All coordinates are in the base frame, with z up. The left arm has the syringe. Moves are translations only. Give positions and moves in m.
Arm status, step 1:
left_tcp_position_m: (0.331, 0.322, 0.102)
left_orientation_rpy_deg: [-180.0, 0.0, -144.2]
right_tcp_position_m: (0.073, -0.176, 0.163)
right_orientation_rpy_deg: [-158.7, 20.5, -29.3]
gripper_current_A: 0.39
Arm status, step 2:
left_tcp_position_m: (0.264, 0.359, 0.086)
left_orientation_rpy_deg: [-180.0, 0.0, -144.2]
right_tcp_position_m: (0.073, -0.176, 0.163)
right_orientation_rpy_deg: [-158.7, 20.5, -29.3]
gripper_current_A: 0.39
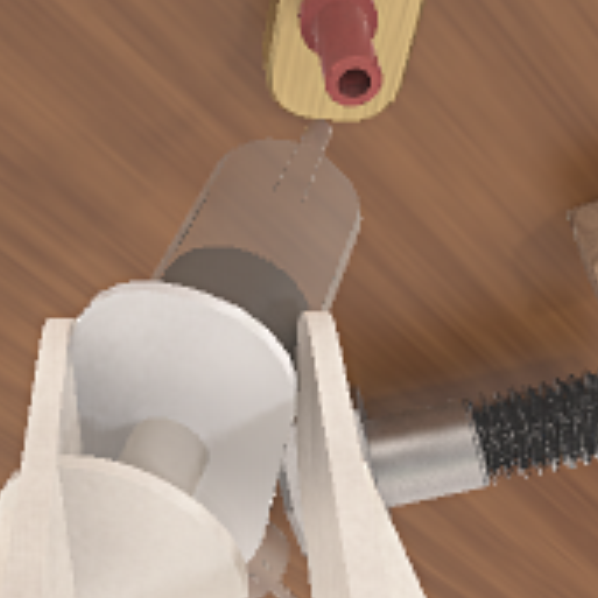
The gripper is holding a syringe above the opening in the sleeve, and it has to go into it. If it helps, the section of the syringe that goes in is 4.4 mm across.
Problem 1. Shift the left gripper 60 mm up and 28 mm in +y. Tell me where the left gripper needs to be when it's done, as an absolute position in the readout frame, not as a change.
(0.264, 0.387, 0.146)
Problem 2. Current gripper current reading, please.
0.39 A
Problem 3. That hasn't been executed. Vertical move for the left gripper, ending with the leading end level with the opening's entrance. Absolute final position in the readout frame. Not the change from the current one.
(0.264, 0.359, 0.082)
